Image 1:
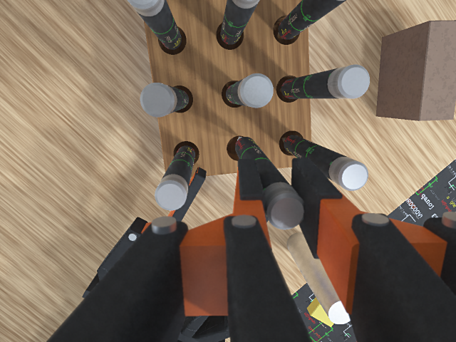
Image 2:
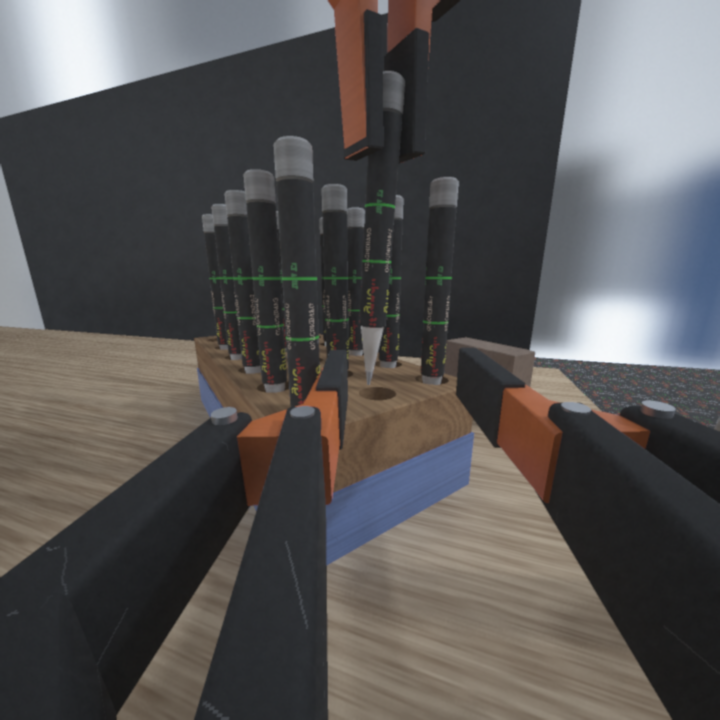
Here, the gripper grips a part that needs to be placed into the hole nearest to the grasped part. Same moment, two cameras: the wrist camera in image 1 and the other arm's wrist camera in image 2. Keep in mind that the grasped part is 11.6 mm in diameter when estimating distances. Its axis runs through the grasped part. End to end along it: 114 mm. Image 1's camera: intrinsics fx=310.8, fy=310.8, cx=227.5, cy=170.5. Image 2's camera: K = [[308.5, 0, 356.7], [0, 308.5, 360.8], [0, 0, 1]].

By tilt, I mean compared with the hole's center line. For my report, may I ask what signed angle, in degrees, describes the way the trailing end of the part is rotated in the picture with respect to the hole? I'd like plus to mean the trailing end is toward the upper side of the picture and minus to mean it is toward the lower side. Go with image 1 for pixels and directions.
-3.9°
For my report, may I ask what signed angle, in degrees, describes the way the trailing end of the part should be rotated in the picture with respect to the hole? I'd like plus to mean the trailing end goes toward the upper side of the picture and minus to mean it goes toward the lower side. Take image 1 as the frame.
+3.9°
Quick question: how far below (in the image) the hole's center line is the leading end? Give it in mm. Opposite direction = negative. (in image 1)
-7
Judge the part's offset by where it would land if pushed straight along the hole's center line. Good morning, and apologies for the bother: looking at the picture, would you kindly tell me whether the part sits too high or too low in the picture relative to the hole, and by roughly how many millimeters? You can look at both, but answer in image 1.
Too high, by 7 mm
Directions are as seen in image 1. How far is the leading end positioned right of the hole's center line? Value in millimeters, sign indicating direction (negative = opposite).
0
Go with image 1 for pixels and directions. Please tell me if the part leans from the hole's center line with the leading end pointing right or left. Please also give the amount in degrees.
left, 1.2 degrees
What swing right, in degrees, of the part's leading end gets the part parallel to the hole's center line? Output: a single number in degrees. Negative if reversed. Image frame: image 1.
1.2
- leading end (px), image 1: (239, 137)
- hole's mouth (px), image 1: (239, 148)
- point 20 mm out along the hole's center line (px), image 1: (242, 153)
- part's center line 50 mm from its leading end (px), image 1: (251, 157)
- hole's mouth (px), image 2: (377, 393)
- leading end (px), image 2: (368, 384)
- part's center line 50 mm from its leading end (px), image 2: (375, 271)
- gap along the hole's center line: 2 mm
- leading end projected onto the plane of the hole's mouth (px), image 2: (368, 388)
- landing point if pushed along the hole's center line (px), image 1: (239, 137)
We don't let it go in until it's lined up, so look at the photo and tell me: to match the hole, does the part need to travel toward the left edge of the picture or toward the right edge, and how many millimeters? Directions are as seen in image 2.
Toward the right edge, 4 mm
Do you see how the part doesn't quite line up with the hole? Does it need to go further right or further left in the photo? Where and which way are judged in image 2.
It needs to go further right.
